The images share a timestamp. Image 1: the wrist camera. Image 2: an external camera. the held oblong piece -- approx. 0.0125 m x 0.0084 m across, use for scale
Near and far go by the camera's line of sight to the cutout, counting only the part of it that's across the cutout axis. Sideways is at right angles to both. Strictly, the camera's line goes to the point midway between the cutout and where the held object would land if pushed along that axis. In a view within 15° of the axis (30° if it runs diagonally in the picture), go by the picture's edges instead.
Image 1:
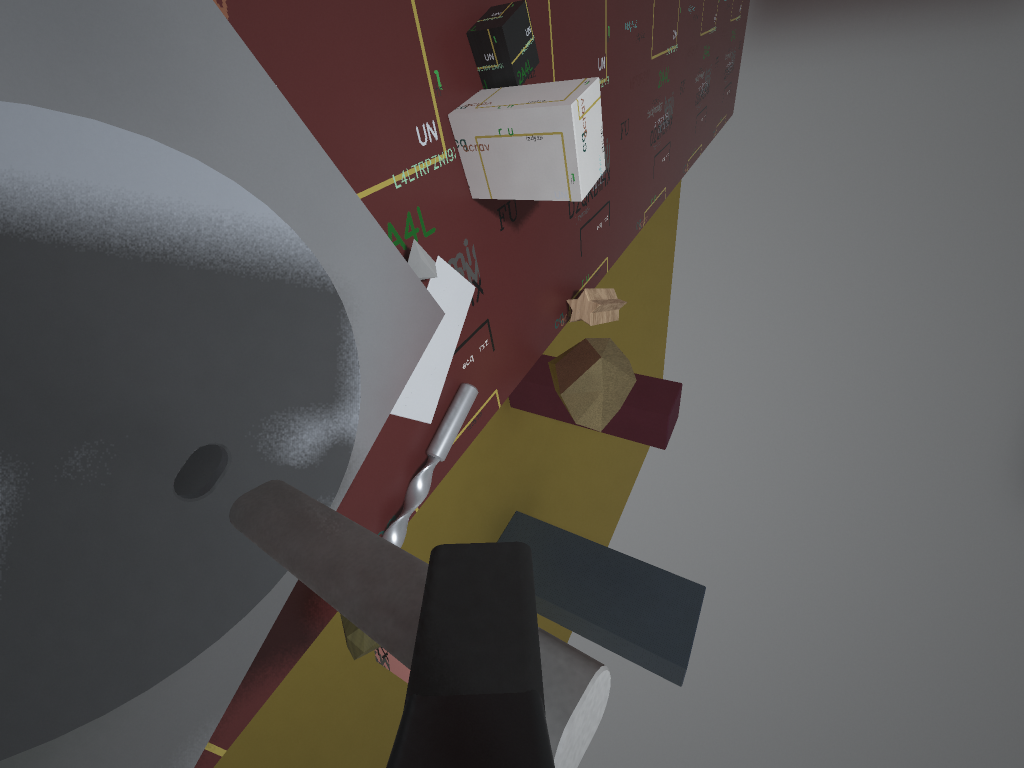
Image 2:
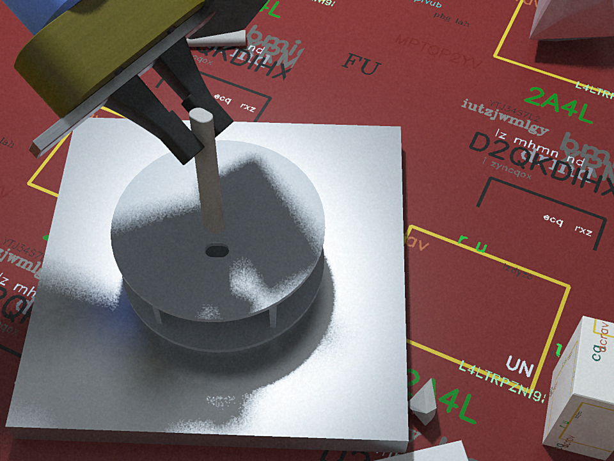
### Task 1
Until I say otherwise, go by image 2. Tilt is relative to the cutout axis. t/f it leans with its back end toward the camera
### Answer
false
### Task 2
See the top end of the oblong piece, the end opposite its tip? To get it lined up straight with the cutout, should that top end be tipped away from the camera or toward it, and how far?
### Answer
Toward the camera, 10 degrees.
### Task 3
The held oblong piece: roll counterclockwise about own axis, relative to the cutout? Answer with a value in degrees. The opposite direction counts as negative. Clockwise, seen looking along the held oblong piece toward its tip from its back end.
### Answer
-37
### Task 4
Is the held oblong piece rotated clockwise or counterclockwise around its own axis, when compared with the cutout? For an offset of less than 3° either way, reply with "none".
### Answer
Clockwise
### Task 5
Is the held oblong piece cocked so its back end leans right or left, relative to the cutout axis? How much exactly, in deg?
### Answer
Right, 1°
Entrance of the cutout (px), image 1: (203, 472)
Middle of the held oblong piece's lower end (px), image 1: (260, 504)
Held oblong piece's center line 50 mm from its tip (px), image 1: (417, 609)
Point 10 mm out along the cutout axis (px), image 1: (227, 485)
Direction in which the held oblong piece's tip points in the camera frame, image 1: [-0.79, -0.14, 0.60]
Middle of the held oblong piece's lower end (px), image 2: (213, 226)
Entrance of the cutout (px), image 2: (217, 249)
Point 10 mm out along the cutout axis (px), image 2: (215, 240)
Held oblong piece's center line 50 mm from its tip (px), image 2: (205, 157)
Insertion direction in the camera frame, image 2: [0.00, 0.55, 0.84]
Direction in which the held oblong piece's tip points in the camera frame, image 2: [0.01, 0.68, 0.73]
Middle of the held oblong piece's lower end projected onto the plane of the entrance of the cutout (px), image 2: (217, 249)
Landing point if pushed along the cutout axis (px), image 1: (202, 470)
